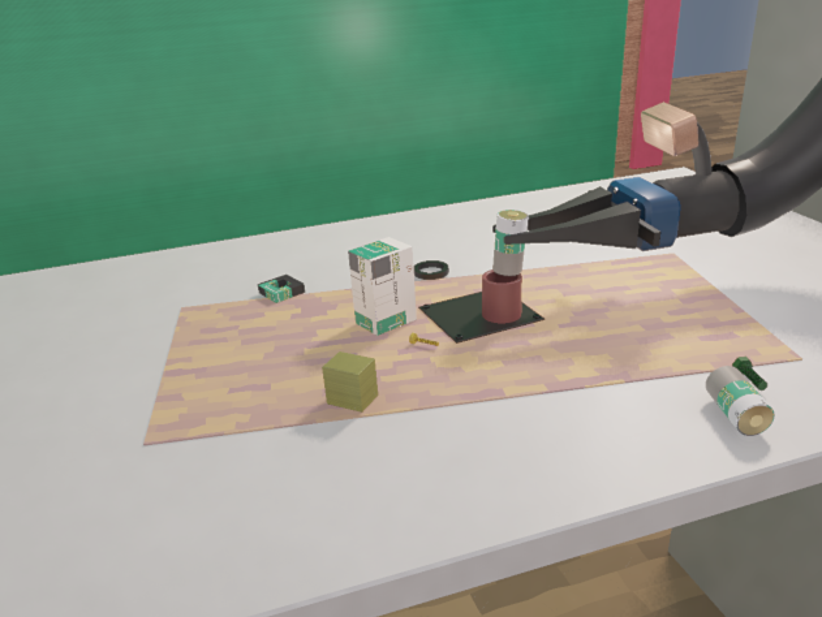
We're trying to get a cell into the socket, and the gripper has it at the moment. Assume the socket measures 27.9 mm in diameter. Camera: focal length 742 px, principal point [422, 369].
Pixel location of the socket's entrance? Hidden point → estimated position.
[501, 275]
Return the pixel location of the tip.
[507, 269]
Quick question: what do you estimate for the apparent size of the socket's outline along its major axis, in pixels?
32 px
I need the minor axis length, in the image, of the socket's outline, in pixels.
13 px
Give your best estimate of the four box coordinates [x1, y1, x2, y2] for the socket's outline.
[486, 269, 517, 282]
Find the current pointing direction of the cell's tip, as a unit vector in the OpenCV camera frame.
[-0.03, 0.85, 0.53]
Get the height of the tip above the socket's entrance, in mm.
4.7 mm
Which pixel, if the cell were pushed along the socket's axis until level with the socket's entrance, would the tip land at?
[507, 274]
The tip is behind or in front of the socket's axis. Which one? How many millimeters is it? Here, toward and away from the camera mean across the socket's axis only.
Can't tell exactly from this view: probably between 5.0 mm in front and 7.0 mm behind. I'd look again from closer, or from another side.
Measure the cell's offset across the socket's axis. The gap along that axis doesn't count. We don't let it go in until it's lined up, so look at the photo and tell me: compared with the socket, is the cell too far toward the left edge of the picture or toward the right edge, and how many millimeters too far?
Toward the right edge, 4.6 mm
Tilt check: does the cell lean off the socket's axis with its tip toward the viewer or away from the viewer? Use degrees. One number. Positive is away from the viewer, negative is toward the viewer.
1
